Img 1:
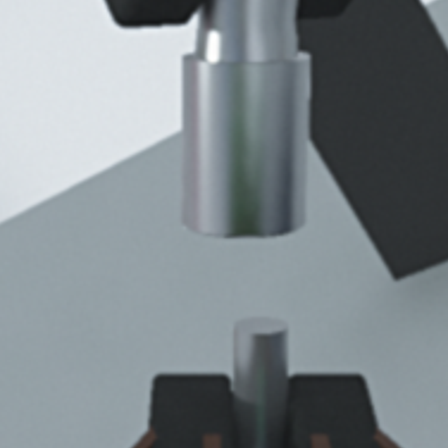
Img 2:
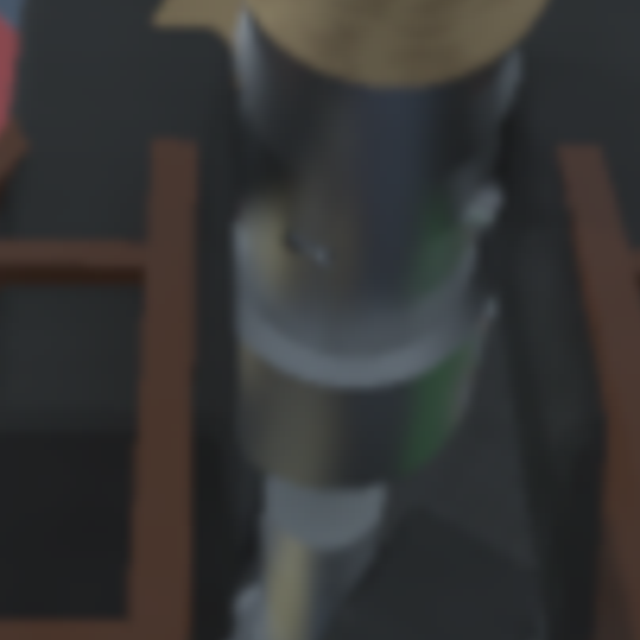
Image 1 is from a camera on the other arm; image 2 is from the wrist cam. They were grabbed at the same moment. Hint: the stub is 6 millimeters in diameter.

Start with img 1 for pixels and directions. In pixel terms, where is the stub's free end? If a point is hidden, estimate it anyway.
x=260, y=325
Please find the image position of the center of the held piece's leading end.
x=243, y=224
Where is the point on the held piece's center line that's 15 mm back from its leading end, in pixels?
x=245, y=81
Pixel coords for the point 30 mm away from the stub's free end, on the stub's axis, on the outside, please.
x=262, y=37
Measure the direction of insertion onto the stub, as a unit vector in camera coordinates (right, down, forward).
[0.01, 0.94, 0.34]
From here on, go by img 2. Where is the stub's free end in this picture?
x=324, y=490
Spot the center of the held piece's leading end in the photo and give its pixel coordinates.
x=336, y=361
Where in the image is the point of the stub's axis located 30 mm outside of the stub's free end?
x=346, y=299
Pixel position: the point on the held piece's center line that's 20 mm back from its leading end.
x=354, y=223
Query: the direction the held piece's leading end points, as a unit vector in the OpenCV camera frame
[0.01, 0.40, 0.92]
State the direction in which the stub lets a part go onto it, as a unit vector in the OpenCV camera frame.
[0.01, 0.41, 0.91]
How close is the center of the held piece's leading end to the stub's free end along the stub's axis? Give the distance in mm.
10 mm
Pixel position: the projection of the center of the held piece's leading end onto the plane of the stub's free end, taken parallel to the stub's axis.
x=329, y=423
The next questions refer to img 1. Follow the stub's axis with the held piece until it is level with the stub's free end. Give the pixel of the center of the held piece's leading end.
x=243, y=316
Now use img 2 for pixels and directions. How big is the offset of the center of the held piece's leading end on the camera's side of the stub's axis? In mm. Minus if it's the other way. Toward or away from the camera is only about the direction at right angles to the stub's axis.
-4
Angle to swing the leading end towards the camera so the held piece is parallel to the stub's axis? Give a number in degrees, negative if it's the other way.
0.6
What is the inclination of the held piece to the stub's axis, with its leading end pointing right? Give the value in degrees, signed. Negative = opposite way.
-0.3
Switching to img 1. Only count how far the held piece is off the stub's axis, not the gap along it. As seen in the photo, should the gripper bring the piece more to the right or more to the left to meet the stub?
It should bring it more to the right.
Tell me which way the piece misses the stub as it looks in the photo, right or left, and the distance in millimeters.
Left, 2 millimeters
